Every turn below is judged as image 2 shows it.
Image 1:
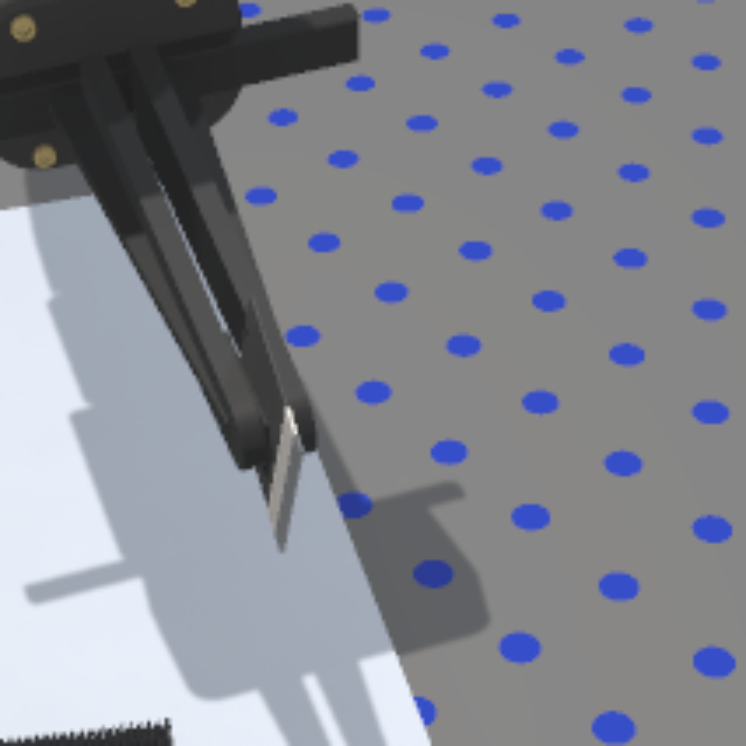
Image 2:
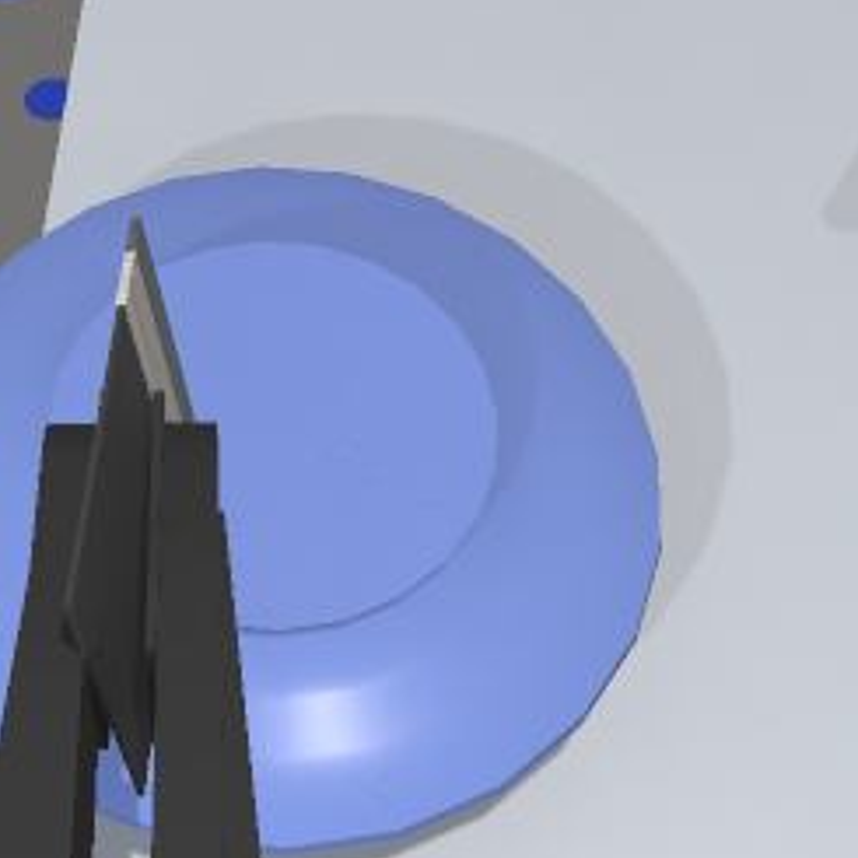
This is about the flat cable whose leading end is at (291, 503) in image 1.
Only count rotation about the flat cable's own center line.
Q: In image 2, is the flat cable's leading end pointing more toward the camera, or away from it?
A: away

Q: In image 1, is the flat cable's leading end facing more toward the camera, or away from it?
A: toward

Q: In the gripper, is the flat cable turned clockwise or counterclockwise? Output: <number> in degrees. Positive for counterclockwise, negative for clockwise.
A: 9

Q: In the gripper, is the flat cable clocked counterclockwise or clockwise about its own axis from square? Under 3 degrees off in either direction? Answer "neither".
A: counterclockwise
